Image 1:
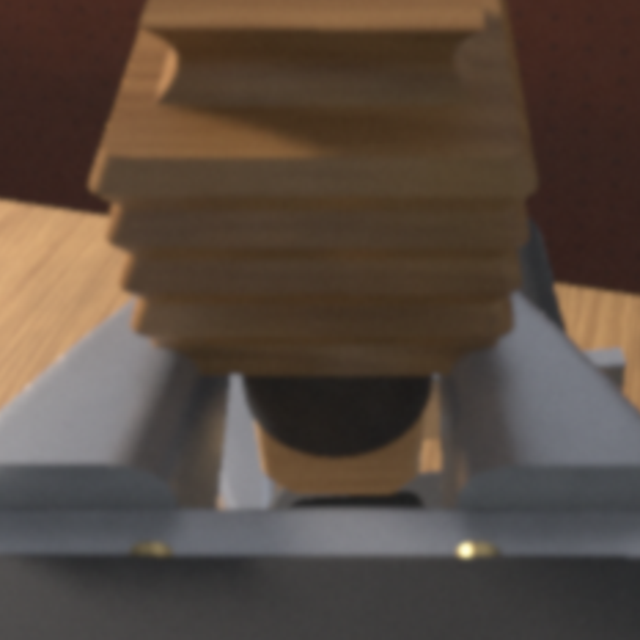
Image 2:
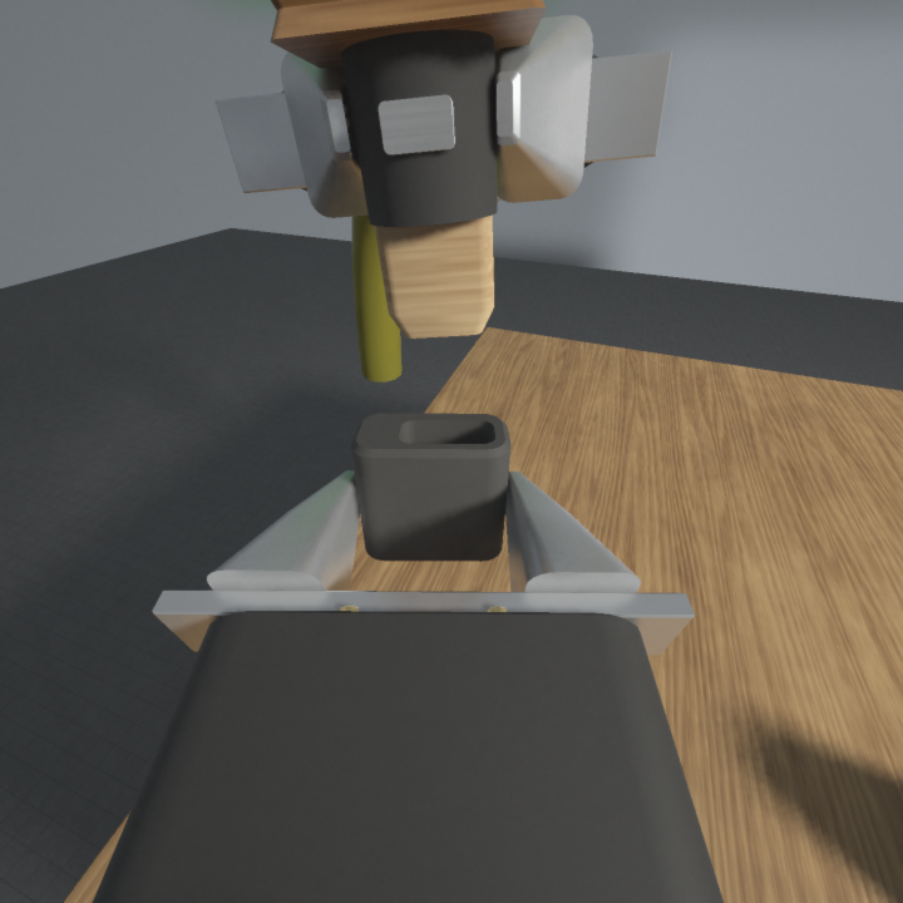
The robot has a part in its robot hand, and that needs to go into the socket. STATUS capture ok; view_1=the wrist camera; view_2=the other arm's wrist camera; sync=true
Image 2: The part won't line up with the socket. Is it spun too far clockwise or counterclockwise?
It's spun 2° too far clockwise.

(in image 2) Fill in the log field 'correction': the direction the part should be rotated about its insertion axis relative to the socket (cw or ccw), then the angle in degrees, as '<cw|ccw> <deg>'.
ccw 2

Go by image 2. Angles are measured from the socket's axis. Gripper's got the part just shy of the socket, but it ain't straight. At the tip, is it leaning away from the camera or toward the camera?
Away

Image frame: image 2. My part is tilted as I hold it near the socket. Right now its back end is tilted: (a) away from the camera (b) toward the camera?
b
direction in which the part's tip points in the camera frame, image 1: [0.00, 0.74, 0.67]
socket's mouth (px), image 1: [354, 527]
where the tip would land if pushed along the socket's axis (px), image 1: [359, 539]

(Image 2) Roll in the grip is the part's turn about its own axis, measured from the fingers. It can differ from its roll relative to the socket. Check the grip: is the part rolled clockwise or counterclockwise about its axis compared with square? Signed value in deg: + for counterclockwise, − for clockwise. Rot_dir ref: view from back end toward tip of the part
0
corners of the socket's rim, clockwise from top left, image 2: [402, 420], [493, 420], [496, 444], [397, 443]
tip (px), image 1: [343, 468]

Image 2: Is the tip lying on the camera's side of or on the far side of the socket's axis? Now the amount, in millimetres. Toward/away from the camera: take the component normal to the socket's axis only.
far side, 2.6 mm

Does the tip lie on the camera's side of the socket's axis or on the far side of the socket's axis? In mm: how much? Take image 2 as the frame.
far side, 2.6 mm
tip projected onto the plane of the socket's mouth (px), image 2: [444, 427]
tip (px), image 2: [444, 330]

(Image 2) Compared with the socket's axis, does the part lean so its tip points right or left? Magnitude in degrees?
right, 5°

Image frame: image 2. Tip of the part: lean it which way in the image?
Left
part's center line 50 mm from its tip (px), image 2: [422, 95]
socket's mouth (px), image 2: [447, 431]
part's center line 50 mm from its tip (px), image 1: [333, 285]
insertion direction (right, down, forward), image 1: [0.08, 0.71, 0.70]
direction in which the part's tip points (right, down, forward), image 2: [0.08, 0.83, 0.55]
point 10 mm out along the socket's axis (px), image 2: [447, 401]
